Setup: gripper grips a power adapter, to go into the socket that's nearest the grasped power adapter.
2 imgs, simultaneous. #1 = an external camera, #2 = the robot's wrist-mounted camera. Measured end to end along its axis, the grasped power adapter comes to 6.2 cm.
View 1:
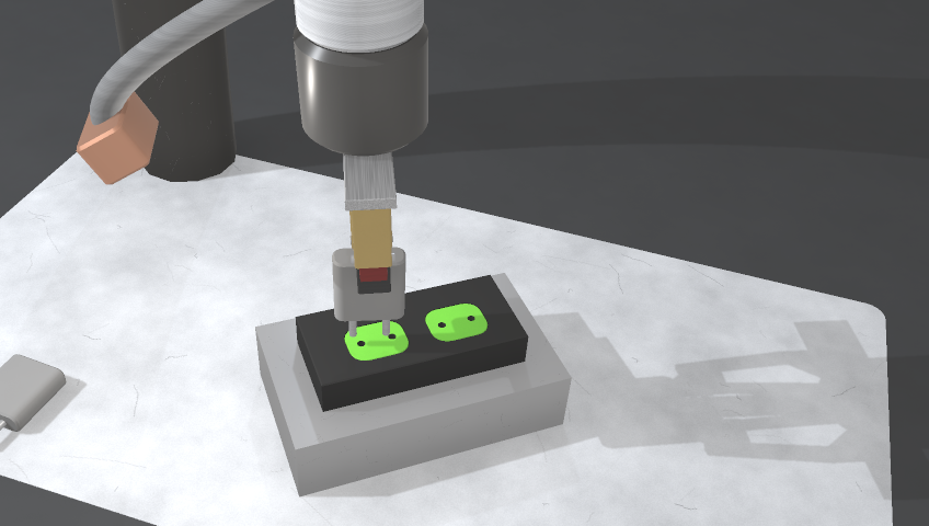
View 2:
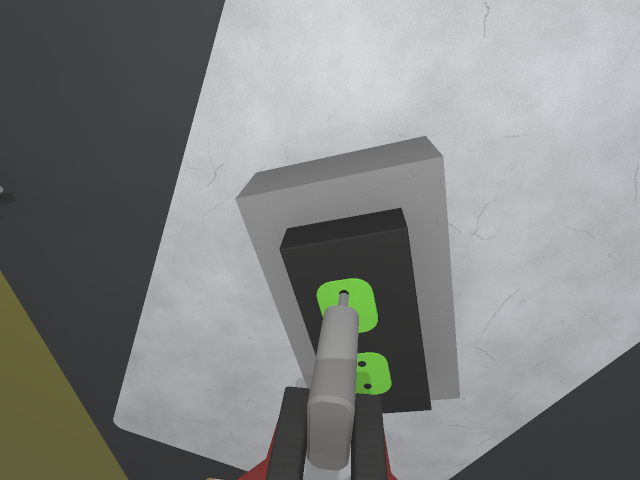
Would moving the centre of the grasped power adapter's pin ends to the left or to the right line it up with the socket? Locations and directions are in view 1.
Right
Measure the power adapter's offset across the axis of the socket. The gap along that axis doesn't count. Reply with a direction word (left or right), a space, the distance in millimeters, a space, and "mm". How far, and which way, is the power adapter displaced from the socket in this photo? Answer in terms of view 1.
left 4.2 mm
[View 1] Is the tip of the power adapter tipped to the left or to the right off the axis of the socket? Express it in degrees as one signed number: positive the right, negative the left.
-0.1
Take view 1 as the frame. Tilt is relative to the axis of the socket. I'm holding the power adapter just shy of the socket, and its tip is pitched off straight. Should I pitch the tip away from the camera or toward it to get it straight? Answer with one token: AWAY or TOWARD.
TOWARD
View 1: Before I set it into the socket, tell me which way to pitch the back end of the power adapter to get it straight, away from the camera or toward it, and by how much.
Away from the camera by 2.9°
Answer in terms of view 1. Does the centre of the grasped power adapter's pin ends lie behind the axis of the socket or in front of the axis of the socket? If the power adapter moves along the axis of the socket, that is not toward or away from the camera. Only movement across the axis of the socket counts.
In front
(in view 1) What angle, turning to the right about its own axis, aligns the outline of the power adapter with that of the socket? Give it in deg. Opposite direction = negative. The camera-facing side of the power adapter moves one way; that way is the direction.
15.1
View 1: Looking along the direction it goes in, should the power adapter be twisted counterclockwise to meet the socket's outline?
Yes.
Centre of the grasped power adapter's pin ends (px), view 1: (369, 334)
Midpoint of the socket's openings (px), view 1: (376, 340)
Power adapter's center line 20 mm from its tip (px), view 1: (369, 310)
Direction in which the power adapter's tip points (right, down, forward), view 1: [-0.06, 0.73, 0.68]
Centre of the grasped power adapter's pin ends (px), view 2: (342, 311)
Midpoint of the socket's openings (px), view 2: (347, 308)
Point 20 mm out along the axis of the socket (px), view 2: (347, 337)
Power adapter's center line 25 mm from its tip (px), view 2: (338, 350)
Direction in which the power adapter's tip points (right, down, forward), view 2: [0.13, -0.48, 0.87]
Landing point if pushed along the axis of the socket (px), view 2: (343, 301)
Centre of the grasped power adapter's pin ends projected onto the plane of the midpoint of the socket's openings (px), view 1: (369, 343)
